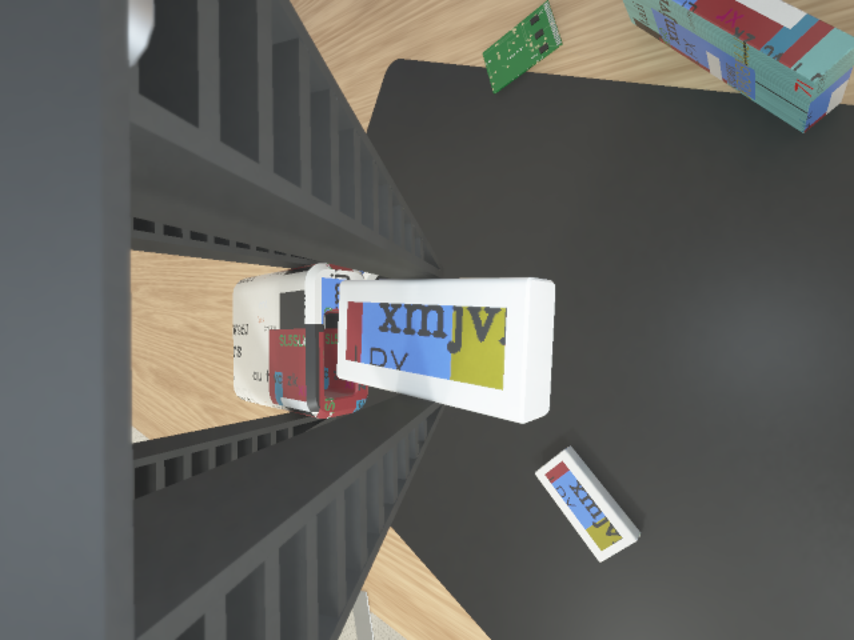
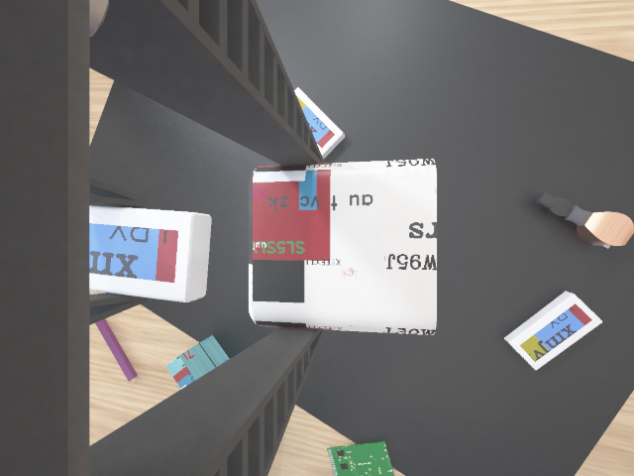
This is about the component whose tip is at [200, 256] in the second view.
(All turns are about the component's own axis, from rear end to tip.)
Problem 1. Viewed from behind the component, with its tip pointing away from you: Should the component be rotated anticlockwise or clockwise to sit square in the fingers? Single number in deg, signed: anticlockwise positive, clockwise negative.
0.0
